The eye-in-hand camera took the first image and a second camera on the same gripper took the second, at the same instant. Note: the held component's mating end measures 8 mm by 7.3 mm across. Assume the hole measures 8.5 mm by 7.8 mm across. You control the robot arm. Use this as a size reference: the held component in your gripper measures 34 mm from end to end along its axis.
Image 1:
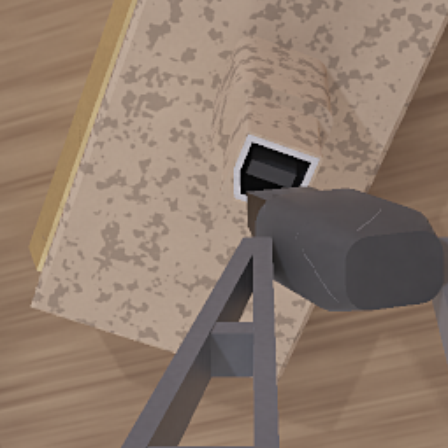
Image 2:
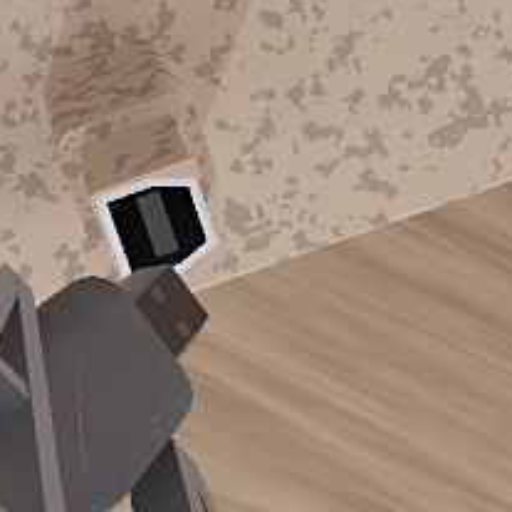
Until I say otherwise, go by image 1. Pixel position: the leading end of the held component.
[278, 218]

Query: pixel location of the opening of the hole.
[271, 176]

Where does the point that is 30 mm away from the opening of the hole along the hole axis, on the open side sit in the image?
[272, 289]

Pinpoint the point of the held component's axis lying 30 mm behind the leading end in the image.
[378, 263]

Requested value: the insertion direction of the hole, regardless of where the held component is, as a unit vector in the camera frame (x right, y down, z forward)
[0.01, -0.45, 0.89]

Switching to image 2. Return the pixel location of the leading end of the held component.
[158, 310]

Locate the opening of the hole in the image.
[159, 227]

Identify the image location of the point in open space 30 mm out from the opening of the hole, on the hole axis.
[208, 371]

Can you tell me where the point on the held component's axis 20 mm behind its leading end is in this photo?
[77, 398]

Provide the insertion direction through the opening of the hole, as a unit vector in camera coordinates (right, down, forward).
[-0.02, -0.42, 0.91]

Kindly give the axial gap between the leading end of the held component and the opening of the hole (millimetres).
16.5 mm

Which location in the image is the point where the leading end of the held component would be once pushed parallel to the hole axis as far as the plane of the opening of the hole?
[135, 236]

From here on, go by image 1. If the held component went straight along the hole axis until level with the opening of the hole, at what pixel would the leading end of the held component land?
[276, 161]

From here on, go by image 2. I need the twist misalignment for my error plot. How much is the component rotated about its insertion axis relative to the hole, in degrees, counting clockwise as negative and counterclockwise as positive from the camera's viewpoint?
20.8°

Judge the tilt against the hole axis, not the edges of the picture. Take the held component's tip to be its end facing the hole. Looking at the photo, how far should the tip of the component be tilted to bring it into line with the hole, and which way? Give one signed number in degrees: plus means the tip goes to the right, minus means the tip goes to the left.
-23.2°

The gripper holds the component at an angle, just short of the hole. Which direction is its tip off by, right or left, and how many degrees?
Right, 23.2 degrees

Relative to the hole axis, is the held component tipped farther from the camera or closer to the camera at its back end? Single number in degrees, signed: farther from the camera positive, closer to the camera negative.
-11.9

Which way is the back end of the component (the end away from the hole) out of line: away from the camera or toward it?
Toward it

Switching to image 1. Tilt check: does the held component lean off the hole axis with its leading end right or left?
left
